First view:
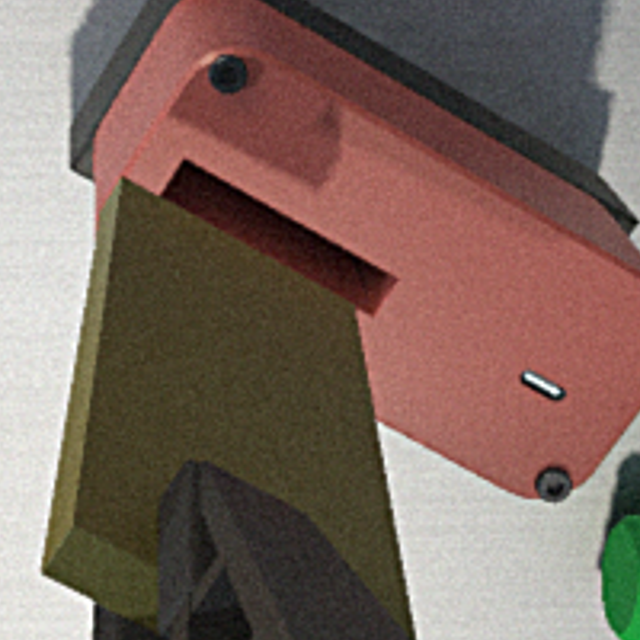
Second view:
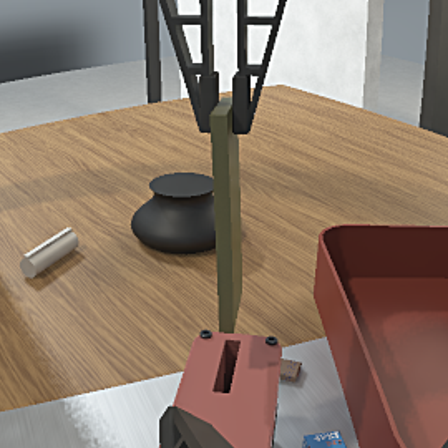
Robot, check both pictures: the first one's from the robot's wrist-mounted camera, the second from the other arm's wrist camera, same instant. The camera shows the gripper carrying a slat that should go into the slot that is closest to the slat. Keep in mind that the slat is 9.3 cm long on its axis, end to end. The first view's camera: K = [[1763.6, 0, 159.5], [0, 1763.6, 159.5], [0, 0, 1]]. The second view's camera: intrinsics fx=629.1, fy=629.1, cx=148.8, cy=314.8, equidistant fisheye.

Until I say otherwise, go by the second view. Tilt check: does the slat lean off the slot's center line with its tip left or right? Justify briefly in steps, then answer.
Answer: Tip at x=231, y=311
50 mm back along its center line: x=228, y=206
If it were straight, that would be at x=233, y=208
The difference has a component of 5.4 px left
At about 2.42 px/mm, that's 5.4 / 2.42 = 2.2 mm
Its tail end leans asin(2.2 / 50) = 3° that way, so its tip points right
Answer: right
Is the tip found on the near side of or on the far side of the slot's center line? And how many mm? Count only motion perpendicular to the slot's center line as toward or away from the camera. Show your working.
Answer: The second view: tip at x=231, y=311, slot at x=227, y=364
The first view: tip at x=228, y=257, slot at x=280, y=239
Let g be the gap along the axis, d the offset away from the second view's camera, and s the offset to the right in the second view
s ≈ 1.0 mm
In the second view it looks 24.1 mm out along the axis: 0.8 g + 0.61 d = 24.1
In the first view it looks 0.5 mm out along the axis: 0.37 g - 0.61 d - 0.7 s = 0.5
Solving: g = 21.6 mm, d = 11.1 mm
Answer: far side, 11.1 mm
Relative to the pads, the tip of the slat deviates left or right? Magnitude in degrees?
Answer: right, 2 deg
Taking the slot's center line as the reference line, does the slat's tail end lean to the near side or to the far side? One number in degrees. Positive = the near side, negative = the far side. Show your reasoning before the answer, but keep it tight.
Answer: If it were straight, the slat would be seen about 58° from end-on
It's seen about 61° from end-on
Its tail end leans 61 - 58 = 3° to the far side, so its tip points to the near side
Answer: -3
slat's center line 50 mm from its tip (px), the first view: x=232, y=424
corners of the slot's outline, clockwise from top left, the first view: x=184, y=158, x=399, y=279, x=373, y=317, x=159, y=197
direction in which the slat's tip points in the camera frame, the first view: [0.03, -0.33, 0.94]
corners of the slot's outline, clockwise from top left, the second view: x=225, y=339, x=240, y=340, x=229, y=393, x=212, y=391
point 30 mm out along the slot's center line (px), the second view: x=229, y=309
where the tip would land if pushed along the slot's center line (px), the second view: x=230, y=350
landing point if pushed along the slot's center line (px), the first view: x=217, y=205
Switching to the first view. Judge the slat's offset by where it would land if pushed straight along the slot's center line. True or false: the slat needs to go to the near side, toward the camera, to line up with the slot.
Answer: False
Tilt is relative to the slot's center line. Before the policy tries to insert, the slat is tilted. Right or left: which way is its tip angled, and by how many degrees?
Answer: Right, 4 degrees
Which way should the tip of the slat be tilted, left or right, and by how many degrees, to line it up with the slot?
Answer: Left, 4 degrees
